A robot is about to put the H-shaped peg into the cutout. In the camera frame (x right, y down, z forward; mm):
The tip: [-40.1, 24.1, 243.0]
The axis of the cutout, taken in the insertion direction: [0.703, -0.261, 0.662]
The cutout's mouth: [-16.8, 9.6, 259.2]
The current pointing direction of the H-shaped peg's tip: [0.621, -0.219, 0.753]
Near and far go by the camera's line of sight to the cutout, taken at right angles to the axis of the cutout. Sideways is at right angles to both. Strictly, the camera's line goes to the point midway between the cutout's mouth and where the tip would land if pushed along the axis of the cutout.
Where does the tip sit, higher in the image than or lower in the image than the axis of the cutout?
lower
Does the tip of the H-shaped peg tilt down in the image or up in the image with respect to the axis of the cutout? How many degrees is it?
down, 0.4°
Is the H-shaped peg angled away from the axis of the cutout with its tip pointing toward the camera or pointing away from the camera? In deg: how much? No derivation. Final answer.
away, 7.4°
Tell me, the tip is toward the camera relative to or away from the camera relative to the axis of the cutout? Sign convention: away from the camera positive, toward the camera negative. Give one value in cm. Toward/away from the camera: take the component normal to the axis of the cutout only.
0.6
